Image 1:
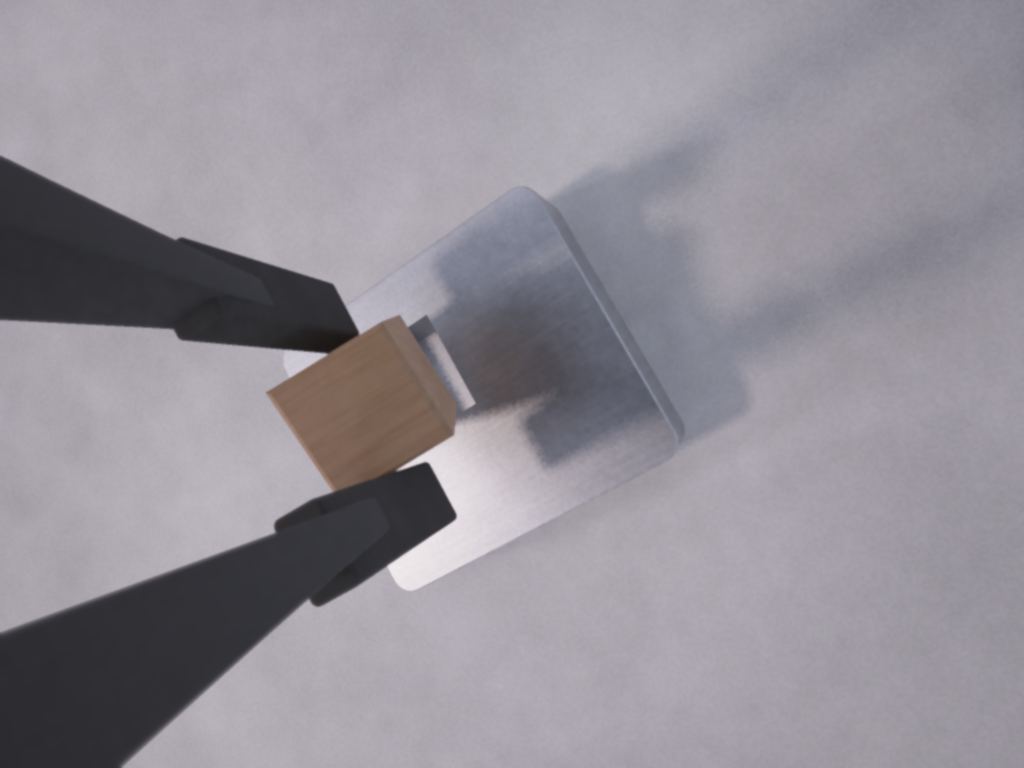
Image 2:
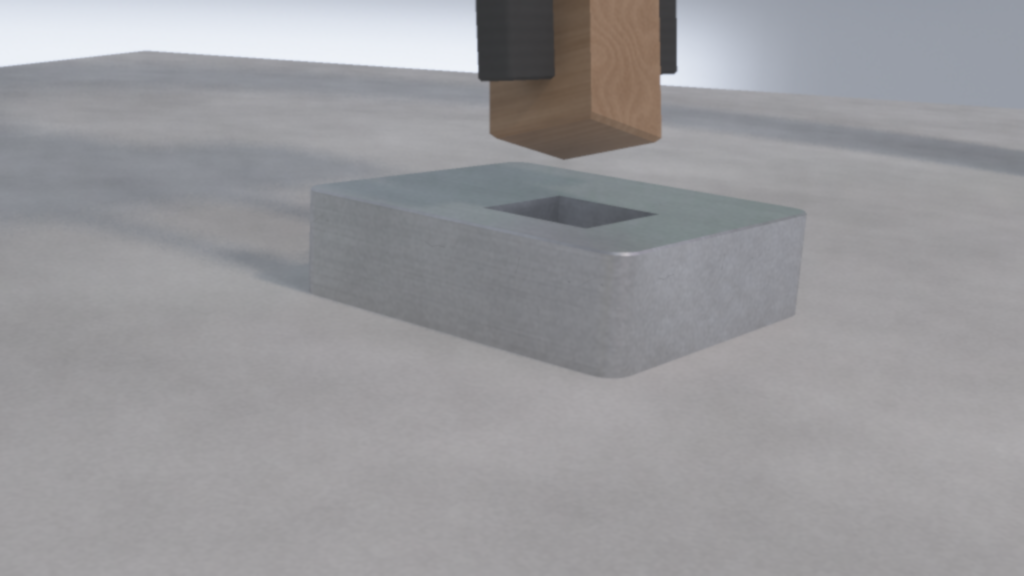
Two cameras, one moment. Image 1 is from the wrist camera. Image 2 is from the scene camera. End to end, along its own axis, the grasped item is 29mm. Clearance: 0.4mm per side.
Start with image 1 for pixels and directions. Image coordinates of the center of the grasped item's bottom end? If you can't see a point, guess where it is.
[383, 387]
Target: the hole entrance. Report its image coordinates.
[411, 384]
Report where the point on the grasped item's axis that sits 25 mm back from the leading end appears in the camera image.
[364, 410]
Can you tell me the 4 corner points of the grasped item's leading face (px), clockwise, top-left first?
[315, 371], [398, 320], [451, 402], [369, 452]
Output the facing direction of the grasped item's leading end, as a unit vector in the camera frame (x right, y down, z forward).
[-0.07, -0.14, 0.99]
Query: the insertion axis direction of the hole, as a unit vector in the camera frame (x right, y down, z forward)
[0.31, -0.06, 0.95]
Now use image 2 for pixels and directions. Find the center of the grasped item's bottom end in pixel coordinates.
[576, 140]
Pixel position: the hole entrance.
[571, 211]
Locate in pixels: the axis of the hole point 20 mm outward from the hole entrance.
[580, 89]
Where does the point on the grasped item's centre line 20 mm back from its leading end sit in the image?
[574, 22]
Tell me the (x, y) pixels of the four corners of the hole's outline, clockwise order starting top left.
[483, 207], [559, 195], [659, 214], [586, 228]
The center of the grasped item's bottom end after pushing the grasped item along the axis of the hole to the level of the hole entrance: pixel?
[571, 210]
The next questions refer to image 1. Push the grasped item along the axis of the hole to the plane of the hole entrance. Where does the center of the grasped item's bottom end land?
[411, 383]
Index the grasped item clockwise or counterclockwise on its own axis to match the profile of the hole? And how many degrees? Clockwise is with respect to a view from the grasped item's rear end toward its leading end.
0°
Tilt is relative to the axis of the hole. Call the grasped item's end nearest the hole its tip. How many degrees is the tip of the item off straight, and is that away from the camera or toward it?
21°, away from the camera
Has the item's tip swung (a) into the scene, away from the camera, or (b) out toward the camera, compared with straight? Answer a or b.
a
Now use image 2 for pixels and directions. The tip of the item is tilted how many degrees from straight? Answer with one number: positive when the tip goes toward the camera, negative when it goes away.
+22°
